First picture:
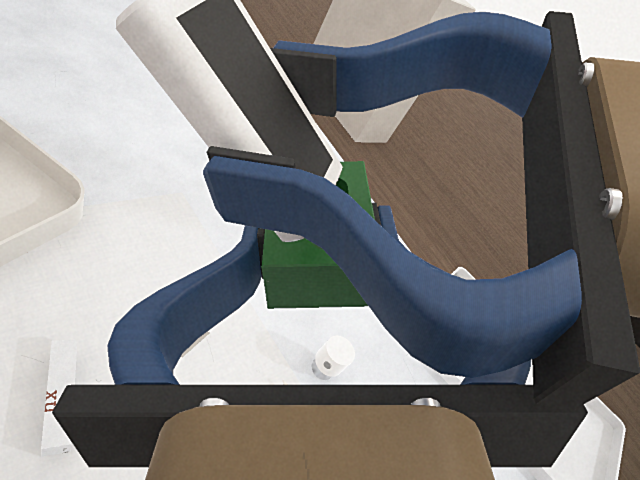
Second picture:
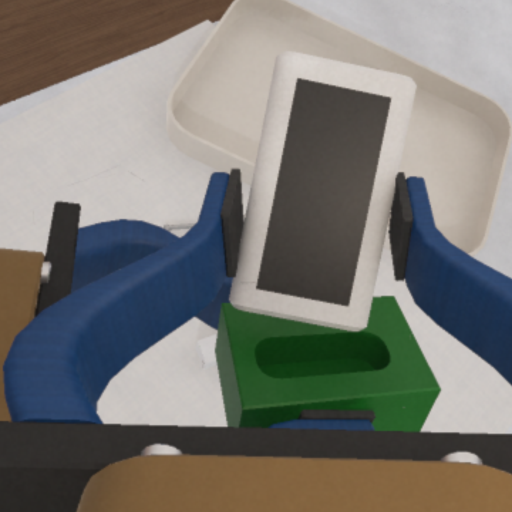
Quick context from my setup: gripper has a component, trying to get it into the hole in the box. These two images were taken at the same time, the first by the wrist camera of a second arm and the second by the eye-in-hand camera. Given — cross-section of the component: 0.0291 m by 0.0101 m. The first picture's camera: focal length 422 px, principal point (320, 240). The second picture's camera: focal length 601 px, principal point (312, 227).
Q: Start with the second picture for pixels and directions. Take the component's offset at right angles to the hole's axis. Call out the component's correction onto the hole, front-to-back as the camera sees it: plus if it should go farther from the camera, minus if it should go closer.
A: -0.7 mm
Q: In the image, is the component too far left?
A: Yes
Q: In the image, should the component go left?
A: No
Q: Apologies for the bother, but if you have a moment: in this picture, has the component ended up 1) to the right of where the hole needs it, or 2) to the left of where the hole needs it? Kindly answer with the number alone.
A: 2
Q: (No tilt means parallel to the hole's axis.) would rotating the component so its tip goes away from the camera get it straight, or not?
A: yes
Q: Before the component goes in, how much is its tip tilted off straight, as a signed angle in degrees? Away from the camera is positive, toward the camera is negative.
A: -33°
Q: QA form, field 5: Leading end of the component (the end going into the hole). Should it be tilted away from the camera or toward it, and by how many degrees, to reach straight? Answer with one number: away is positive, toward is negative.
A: 33°
